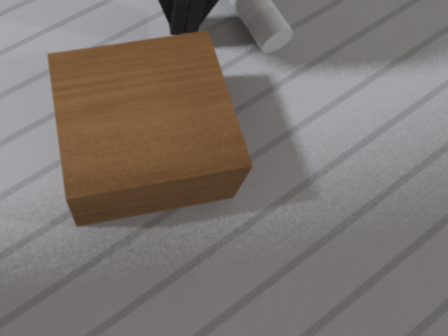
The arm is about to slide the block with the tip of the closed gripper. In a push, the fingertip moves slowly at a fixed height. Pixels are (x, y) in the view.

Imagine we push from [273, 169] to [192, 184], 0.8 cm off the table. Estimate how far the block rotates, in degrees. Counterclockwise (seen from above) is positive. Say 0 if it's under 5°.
-26

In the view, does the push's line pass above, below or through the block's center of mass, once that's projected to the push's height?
Below it

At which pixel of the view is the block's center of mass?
[143, 127]

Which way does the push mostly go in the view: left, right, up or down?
left
